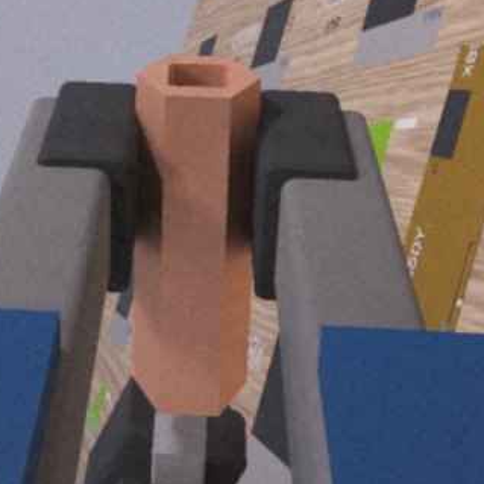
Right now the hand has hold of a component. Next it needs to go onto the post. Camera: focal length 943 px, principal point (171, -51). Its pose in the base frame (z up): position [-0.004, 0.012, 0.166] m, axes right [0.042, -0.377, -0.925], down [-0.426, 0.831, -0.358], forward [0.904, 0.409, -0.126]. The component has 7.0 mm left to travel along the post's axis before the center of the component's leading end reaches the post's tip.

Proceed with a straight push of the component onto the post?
No. Tilt the component's tail end 6.0 degrees toward the viewer, pivoting on its leading end. Shift the component 0.8 mm to the left and 1.3 mm toward the viewer. Then guide it straight on.
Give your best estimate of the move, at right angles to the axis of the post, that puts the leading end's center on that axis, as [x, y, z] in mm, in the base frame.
[-1.2, 0.2, 0.8]
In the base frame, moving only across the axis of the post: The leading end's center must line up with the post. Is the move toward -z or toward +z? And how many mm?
0.8 mm +z
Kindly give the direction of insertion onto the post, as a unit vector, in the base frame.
[-0.09, 0.93, -0.34]
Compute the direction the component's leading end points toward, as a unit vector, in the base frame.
[-0.19, 0.91, -0.36]
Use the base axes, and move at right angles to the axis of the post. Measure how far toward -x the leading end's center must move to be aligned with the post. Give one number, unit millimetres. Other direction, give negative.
1.2
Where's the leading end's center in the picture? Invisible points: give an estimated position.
(189, 381)
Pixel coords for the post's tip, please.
(180, 432)
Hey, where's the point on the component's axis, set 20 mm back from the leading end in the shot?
(194, 232)
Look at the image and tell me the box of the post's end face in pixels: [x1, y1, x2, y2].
[152, 410, 206, 456]
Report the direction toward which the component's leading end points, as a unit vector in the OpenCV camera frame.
[-0.02, 0.97, 0.24]
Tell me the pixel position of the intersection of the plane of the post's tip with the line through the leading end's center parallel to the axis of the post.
(187, 425)
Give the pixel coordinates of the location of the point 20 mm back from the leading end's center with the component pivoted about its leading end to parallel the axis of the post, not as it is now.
(197, 243)
